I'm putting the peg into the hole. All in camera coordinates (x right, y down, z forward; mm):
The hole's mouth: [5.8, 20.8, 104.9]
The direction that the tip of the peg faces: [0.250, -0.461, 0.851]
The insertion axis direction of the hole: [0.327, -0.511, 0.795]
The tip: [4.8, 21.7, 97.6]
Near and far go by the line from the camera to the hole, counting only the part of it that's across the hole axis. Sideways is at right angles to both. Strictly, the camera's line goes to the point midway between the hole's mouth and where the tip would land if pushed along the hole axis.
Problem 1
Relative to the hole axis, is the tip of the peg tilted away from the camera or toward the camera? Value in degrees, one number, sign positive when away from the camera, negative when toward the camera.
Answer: 5
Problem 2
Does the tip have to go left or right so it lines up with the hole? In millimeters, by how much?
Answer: 0 mm
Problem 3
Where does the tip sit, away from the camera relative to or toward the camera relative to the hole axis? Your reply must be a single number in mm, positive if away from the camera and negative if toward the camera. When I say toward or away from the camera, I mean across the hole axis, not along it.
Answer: -3
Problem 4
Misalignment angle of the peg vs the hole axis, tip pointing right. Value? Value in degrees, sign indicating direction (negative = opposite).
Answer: -3
